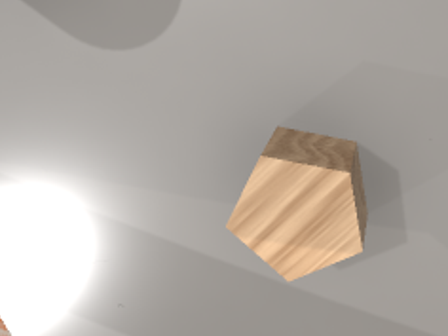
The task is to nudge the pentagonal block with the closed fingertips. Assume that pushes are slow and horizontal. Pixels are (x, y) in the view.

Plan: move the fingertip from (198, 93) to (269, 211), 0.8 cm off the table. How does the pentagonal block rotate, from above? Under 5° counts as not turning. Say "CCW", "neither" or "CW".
CCW
